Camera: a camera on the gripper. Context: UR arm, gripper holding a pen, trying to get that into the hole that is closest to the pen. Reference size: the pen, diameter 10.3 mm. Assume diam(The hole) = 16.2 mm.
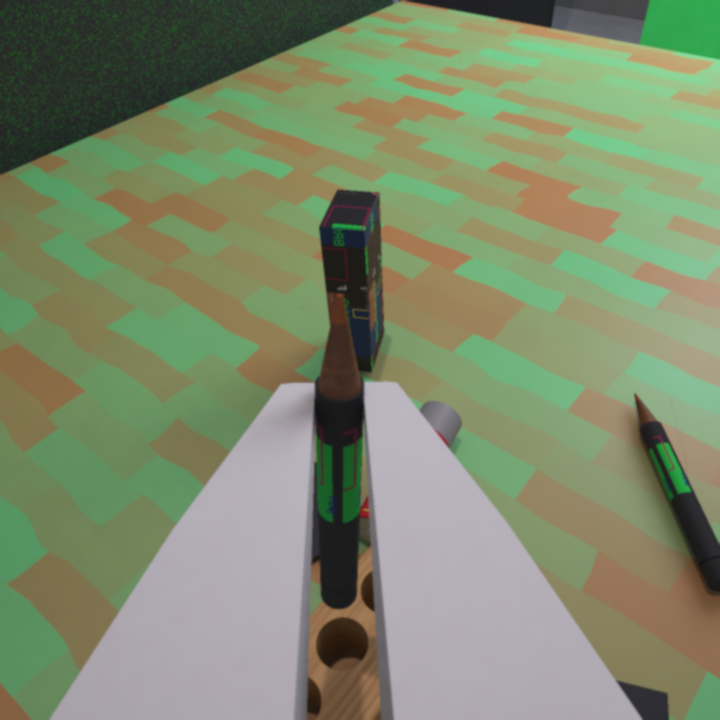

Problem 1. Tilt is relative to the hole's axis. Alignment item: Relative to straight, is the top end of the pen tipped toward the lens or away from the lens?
The top end is tipped 4.1° away from the lens.
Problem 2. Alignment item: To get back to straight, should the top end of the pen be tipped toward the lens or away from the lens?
The top end should be tipped 4.1° toward the lens.
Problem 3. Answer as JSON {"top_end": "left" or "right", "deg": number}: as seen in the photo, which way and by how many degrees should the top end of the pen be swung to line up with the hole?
{"top_end": "left", "deg": 5.0}
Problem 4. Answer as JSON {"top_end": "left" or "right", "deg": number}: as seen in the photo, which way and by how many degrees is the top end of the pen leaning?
{"top_end": "right", "deg": 5.0}
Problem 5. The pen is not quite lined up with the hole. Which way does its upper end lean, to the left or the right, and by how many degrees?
To the right, 5.0°
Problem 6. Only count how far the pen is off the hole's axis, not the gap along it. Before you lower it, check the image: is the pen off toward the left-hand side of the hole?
No
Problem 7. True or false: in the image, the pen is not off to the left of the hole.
True
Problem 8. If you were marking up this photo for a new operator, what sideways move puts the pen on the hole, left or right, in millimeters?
Left, 1.4 mm
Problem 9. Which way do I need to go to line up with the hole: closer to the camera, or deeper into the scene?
Closer to the camera.
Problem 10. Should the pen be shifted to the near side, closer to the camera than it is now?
Yes
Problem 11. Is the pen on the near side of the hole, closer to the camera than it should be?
No
